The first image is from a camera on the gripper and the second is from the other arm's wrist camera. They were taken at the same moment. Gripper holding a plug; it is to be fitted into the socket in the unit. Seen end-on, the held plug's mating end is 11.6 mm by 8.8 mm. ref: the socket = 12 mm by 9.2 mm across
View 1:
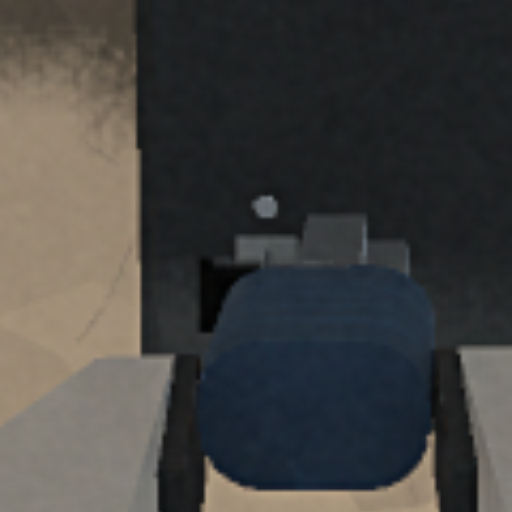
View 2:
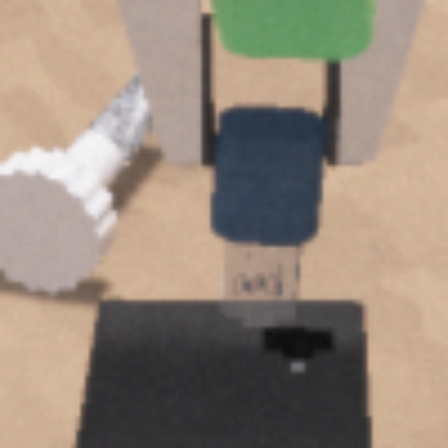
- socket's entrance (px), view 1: (265, 296)
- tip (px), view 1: (339, 277)
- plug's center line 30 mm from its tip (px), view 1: (316, 401)
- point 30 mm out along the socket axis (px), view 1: (257, 428)
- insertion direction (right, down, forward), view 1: [-0.04, -0.39, 0.92]
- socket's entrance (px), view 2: (297, 339)
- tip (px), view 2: (257, 308)
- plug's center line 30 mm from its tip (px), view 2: (270, 142)
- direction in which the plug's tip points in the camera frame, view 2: [-0.06, 0.86, 0.50]
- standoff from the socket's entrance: 9.1 mm
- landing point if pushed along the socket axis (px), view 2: (258, 356)
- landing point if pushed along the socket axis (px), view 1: (337, 243)

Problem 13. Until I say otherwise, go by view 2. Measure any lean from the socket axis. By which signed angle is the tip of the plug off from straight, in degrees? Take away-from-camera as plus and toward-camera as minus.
+2°

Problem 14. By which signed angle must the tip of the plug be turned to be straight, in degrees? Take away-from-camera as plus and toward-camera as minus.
-2°

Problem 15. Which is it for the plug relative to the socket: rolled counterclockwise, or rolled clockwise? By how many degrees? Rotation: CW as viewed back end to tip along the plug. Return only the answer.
counterclockwise, 2°

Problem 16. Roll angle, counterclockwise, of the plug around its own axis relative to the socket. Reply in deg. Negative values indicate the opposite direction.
2

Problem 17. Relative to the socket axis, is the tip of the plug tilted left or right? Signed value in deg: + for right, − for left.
-4

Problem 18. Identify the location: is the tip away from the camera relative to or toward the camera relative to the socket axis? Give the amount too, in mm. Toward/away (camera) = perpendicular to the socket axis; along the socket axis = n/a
toward, 5.0 mm

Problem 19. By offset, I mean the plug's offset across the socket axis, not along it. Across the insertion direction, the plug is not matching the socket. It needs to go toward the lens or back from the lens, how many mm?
Back from the lens, 5.0 mm.

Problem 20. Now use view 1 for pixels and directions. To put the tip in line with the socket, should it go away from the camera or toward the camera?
away
